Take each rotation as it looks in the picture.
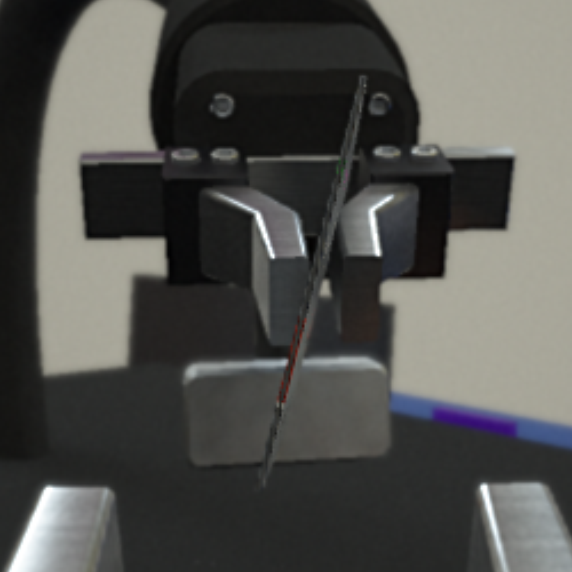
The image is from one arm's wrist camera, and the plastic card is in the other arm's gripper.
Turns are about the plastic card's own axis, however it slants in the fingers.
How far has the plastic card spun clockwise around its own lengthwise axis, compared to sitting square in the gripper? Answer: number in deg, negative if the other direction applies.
16
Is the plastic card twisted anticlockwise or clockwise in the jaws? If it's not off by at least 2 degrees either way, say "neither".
Clockwise
